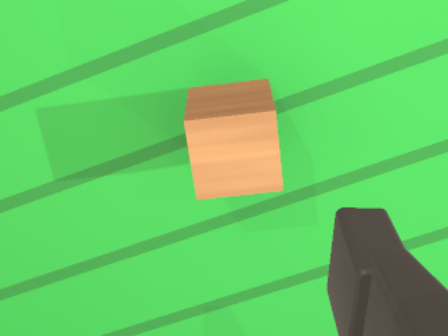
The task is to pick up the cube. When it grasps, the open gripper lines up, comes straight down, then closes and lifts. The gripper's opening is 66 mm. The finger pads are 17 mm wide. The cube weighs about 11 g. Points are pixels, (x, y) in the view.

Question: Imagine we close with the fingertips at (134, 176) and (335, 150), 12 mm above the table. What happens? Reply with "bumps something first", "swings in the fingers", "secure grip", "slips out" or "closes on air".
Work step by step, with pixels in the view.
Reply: Way in: clear.
The fingers overlap it by 15 mm from their tips.
Width at the pads: 26 mm
Once gripped, the pads press on it head-on.
Weight: about 11 g
Center of mass: (233, 136), 10 mm horizontally from the middle of where it's gripped
The pads can hold that.
Answer: secure grip
